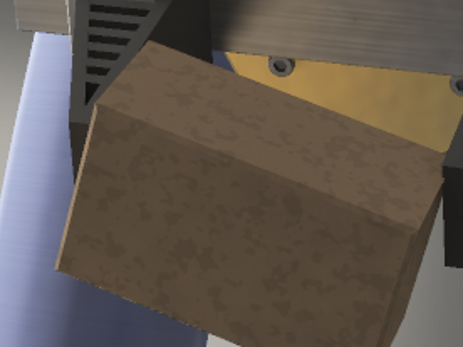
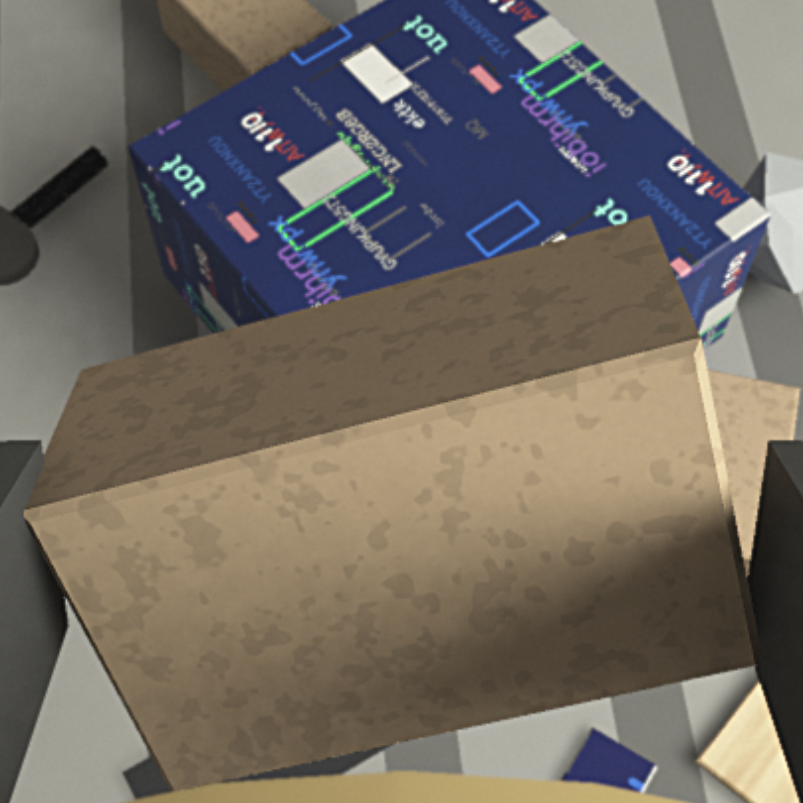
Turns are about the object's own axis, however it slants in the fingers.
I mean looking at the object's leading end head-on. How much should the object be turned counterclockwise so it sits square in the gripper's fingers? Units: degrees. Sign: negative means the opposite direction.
16

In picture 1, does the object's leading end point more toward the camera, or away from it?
toward

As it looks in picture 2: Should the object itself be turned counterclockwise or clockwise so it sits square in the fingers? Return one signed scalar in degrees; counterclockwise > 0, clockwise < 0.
-16

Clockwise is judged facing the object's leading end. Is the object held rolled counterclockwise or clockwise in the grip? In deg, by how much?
clockwise, 16 degrees
